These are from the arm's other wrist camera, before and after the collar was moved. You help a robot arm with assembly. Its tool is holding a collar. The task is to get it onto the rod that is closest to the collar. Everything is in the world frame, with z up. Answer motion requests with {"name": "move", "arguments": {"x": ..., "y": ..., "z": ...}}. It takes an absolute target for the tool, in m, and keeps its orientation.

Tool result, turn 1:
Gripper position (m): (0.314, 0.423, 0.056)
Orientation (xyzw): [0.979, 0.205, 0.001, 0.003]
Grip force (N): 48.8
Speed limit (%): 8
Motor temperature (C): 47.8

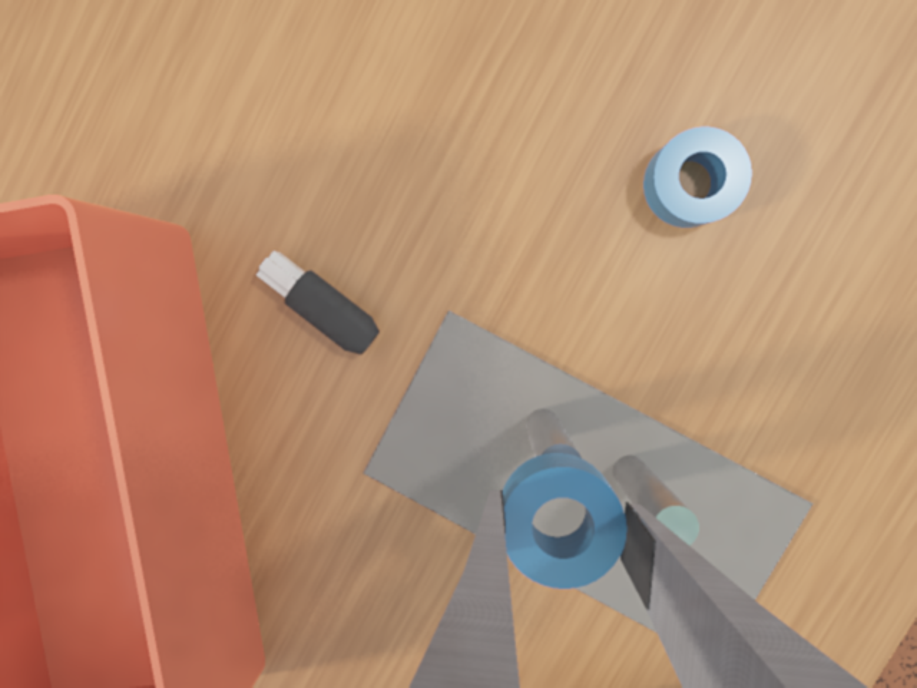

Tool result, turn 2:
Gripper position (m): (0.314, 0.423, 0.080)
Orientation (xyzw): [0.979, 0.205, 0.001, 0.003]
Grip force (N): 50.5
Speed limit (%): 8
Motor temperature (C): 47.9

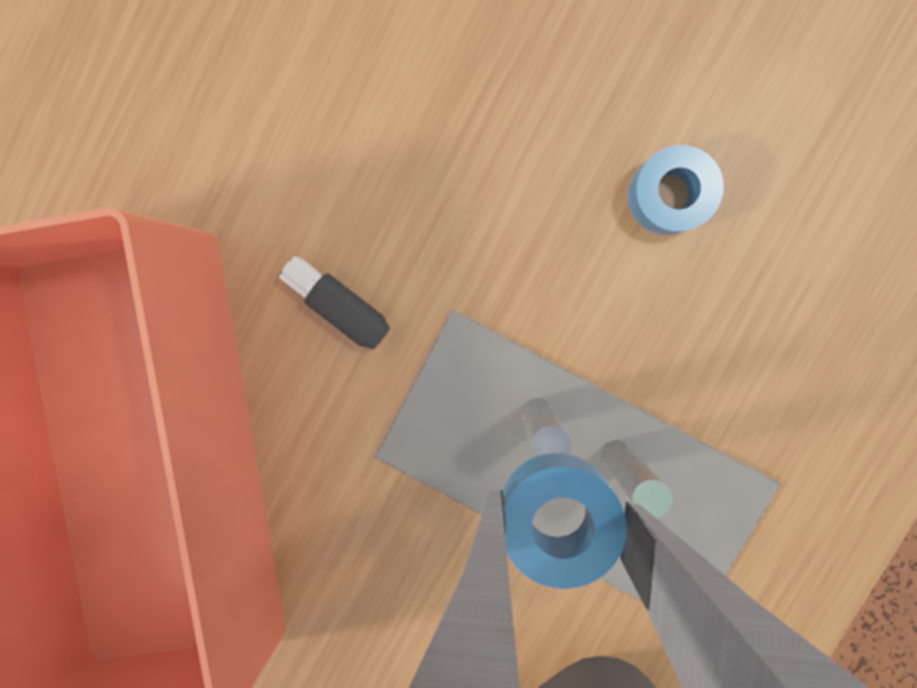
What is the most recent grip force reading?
50.5 N
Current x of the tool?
0.314 m
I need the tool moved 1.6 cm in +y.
{"name": "move", "arguments": {"x": 0.314, "y": 0.439, "z": 0.080}}
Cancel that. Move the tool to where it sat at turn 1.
{"name": "move", "arguments": {"x": 0.314, "y": 0.423, "z": 0.056}}
